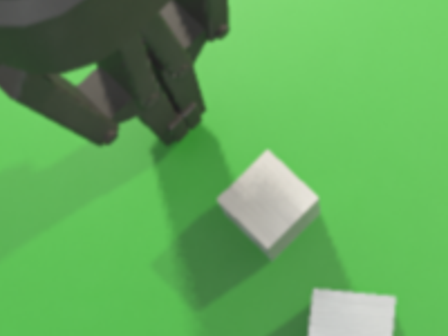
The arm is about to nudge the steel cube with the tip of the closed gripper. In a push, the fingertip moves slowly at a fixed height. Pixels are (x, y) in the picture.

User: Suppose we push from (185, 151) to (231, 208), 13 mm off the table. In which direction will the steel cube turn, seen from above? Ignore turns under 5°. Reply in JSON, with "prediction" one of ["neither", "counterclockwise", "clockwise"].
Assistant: {"prediction": "counterclockwise"}
